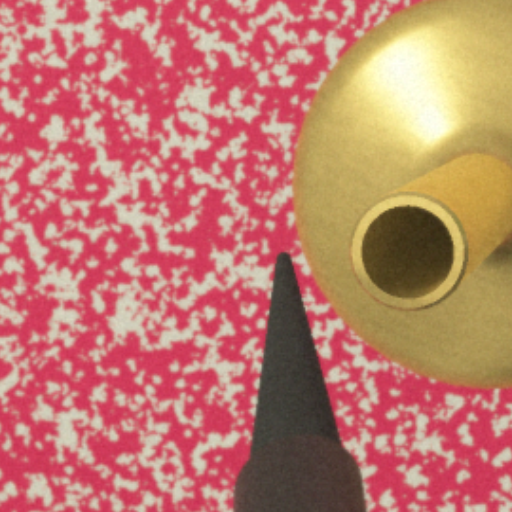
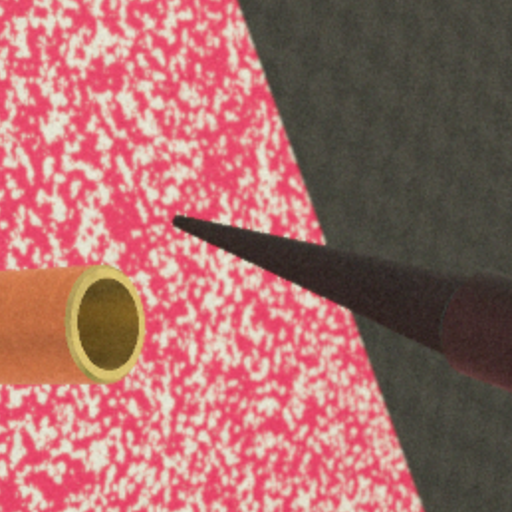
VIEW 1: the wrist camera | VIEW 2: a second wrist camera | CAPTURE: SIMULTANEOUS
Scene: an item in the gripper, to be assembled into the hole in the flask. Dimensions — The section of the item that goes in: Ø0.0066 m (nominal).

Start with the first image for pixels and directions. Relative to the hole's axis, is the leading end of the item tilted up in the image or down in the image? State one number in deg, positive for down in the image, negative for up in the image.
-12
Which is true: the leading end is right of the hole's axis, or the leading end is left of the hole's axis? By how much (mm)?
9.9 mm left
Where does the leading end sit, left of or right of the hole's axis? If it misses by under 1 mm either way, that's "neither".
left
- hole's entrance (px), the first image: [407, 252]
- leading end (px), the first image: [283, 258]
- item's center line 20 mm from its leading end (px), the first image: [289, 353]
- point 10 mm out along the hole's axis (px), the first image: [383, 270]
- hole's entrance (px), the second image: [109, 324]
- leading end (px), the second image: [177, 221]
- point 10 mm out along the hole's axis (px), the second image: [189, 321]
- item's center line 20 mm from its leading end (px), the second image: [309, 265]
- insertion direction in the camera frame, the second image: [-0.84, 0.00, 0.55]
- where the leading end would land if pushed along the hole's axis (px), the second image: [121, 225]
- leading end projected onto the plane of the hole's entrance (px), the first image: [305, 246]
